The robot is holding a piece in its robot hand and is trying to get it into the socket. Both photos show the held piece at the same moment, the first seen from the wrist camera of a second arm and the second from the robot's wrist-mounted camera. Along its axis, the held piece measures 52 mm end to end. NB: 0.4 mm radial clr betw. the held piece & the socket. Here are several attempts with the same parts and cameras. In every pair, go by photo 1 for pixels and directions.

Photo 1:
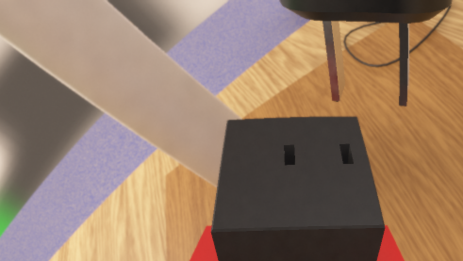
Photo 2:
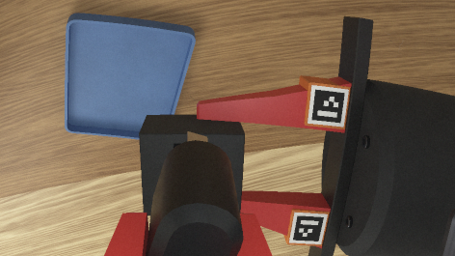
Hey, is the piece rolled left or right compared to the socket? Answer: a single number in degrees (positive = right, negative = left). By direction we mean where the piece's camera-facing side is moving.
-17

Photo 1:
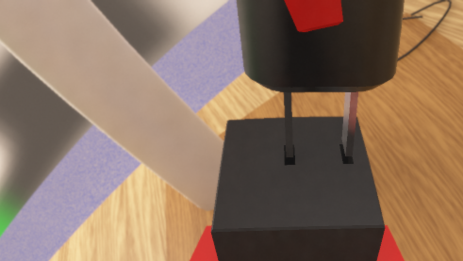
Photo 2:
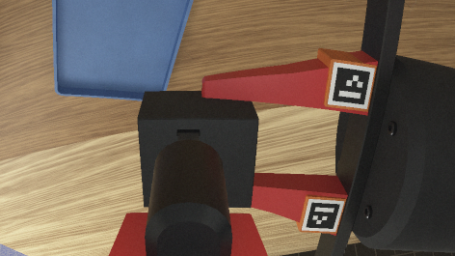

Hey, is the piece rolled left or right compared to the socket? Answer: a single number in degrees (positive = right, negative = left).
0

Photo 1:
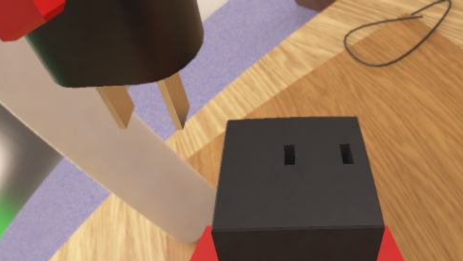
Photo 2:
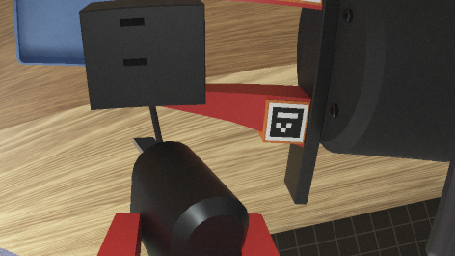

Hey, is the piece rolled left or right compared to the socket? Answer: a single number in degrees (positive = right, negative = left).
-8

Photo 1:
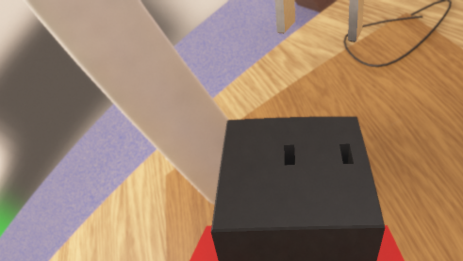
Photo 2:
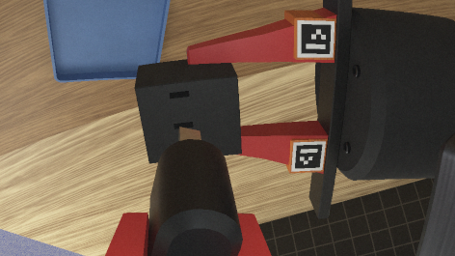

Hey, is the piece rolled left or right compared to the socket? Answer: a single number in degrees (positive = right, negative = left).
-20
